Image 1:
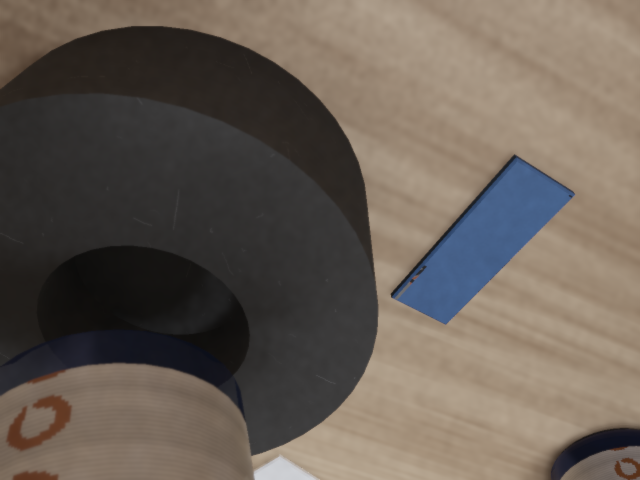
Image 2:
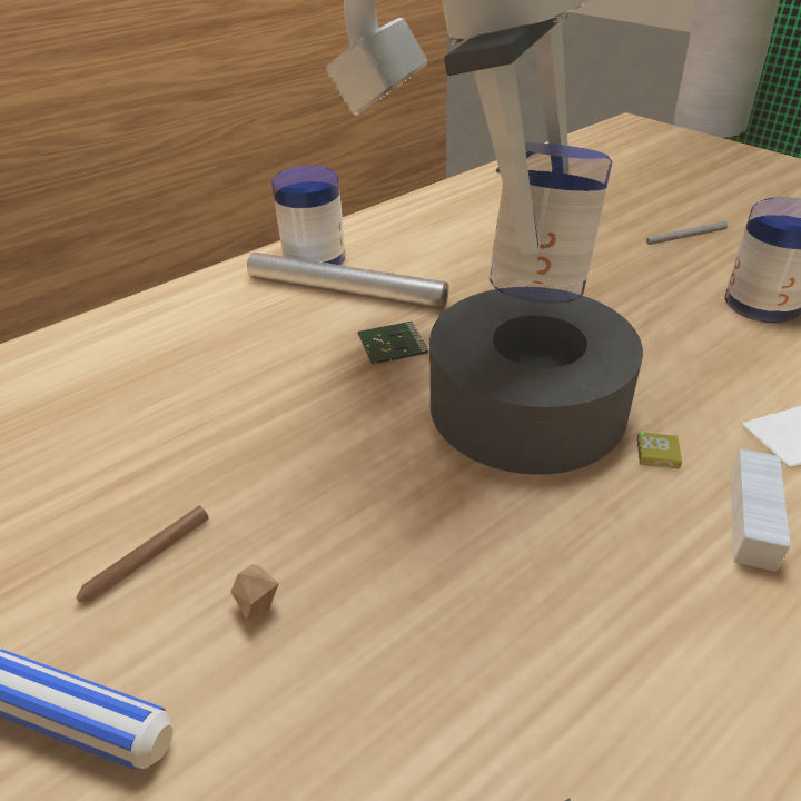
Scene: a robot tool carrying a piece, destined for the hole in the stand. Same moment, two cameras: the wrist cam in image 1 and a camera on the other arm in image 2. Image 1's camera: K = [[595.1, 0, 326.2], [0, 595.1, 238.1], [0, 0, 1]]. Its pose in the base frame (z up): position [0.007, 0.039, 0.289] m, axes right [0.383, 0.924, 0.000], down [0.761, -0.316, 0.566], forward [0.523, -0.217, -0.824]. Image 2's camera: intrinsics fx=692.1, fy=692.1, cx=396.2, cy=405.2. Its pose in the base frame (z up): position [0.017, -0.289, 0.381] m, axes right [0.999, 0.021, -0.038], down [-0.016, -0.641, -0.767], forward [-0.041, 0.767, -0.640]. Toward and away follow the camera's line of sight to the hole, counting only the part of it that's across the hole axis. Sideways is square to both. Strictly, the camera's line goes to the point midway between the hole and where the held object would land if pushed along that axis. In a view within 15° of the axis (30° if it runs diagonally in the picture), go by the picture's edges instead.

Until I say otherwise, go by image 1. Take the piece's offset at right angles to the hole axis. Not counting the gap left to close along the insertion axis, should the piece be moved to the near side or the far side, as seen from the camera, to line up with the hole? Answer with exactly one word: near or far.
far
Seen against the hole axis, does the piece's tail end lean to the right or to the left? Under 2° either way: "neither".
Right
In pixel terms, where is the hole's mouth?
(145, 330)
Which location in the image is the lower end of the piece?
(115, 413)
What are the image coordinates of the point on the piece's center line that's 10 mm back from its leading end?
(111, 467)
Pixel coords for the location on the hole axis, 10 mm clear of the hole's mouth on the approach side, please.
(131, 367)
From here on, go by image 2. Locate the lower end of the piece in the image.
(535, 288)
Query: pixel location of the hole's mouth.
(539, 340)
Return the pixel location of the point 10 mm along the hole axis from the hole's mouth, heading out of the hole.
(541, 321)
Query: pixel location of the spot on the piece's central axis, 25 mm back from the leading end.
(545, 231)
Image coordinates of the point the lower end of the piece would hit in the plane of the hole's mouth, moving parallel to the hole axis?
(530, 335)
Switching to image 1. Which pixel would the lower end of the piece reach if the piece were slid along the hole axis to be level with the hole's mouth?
(151, 312)
